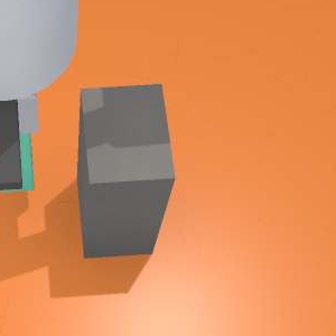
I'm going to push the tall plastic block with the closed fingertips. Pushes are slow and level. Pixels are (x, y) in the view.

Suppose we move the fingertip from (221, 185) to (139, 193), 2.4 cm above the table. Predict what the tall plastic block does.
It slides along with almost no turn.
